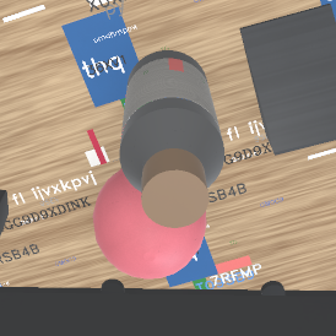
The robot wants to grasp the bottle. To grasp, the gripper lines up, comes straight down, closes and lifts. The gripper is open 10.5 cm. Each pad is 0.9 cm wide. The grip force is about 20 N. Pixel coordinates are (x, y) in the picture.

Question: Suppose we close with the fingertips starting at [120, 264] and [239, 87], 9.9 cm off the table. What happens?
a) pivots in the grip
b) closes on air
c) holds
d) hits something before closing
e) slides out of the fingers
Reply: c
